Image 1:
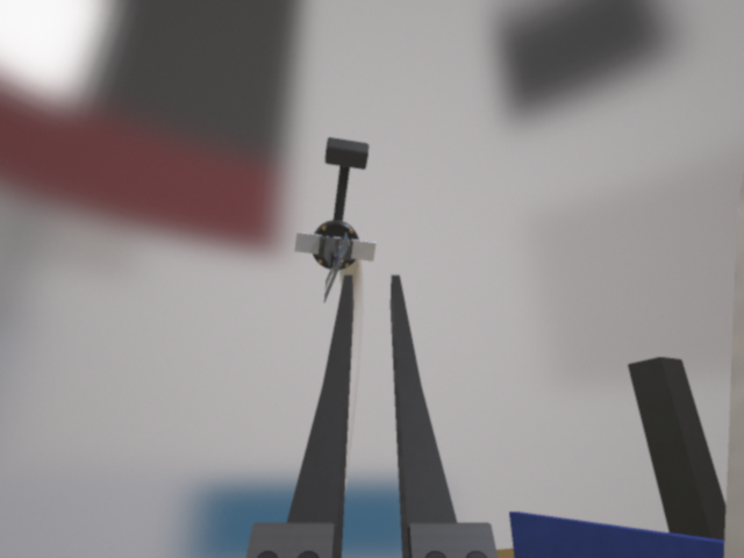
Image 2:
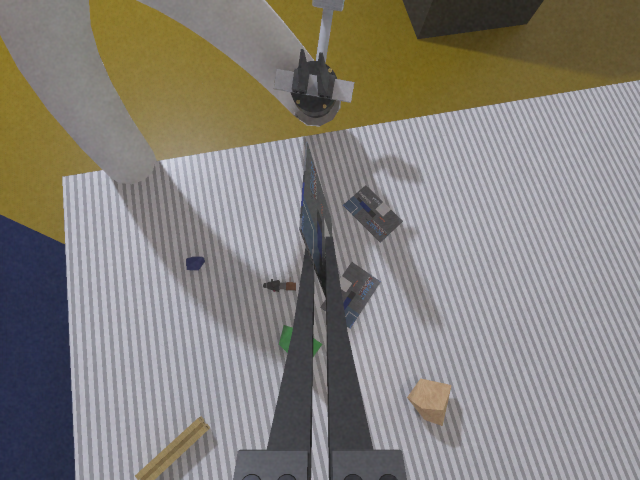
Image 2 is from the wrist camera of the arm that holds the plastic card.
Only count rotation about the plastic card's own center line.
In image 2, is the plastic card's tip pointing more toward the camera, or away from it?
away
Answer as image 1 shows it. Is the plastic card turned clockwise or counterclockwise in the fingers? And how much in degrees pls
16 degrees clockwise
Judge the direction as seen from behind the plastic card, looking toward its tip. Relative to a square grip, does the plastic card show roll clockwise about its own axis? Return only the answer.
no
